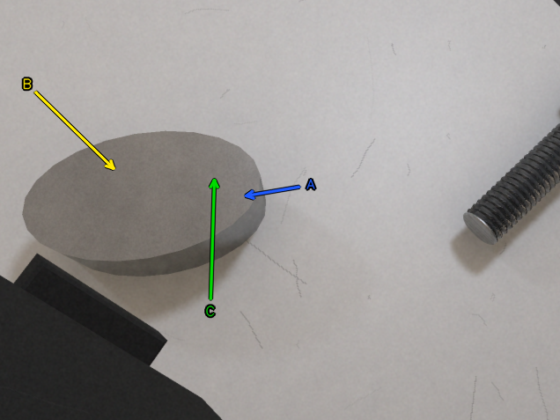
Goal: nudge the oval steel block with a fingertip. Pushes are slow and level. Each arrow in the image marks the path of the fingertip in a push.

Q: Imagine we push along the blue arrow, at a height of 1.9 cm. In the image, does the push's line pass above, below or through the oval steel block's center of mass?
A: Through it

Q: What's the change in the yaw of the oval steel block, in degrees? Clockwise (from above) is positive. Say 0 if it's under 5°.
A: 0
